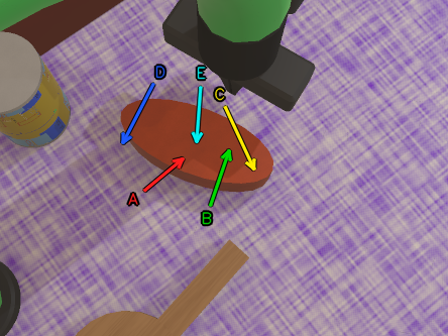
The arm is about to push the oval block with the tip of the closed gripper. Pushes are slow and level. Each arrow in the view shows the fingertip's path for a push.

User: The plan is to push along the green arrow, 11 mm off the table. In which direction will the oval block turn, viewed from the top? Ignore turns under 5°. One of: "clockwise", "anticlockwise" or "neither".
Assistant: anticlockwise
